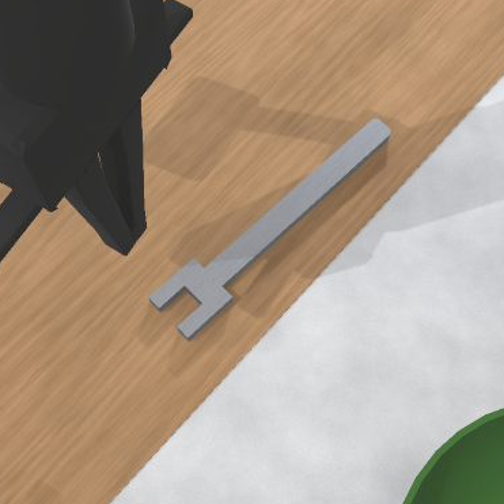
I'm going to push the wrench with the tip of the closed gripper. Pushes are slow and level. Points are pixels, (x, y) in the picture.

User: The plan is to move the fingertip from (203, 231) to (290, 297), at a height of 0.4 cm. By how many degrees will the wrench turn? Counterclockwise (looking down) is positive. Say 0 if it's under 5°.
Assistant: 31
